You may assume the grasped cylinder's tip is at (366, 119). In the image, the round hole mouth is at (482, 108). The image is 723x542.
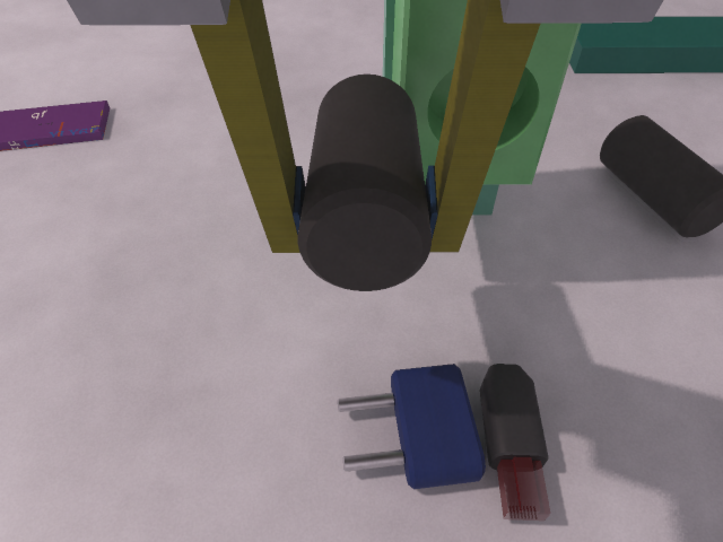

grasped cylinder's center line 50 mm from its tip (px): (364, 230)
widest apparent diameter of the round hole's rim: 116 px
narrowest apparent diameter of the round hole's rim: 93 px
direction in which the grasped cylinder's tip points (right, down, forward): [0.02, -0.68, 0.73]
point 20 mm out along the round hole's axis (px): (494, 152)
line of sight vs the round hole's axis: 34 degrees
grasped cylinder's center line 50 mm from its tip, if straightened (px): (367, 249)
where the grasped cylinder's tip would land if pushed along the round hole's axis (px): (366, 113)

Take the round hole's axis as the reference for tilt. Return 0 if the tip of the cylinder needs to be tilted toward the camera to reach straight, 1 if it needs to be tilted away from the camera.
0

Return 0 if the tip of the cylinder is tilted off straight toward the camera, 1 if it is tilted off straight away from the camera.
1
